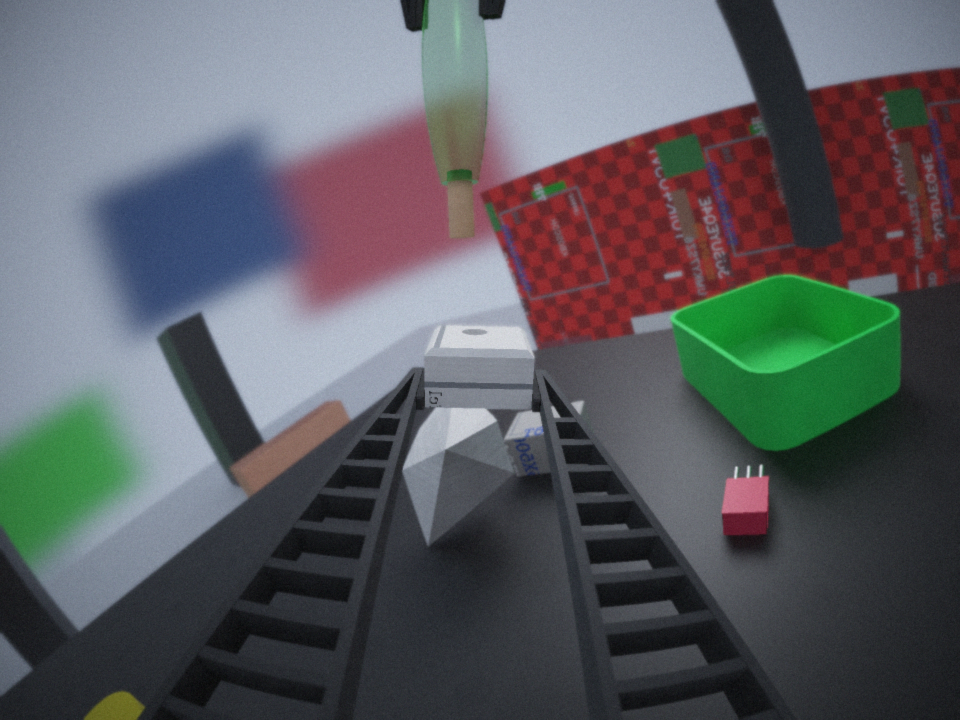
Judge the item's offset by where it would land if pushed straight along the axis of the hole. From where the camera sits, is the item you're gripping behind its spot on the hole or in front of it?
In front

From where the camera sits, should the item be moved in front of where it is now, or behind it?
behind

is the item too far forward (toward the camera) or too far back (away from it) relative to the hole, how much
too far forward, 8.9 mm

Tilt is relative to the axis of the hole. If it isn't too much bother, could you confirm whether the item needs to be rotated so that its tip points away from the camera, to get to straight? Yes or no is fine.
Yes

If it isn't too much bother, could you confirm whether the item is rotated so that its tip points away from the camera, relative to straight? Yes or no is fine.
No

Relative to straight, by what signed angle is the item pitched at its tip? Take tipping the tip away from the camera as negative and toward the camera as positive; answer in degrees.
+7°

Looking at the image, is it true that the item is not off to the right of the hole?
Yes

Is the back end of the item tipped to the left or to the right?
left

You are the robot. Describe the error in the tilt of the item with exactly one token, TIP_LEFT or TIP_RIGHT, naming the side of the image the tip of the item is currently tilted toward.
TIP_RIGHT
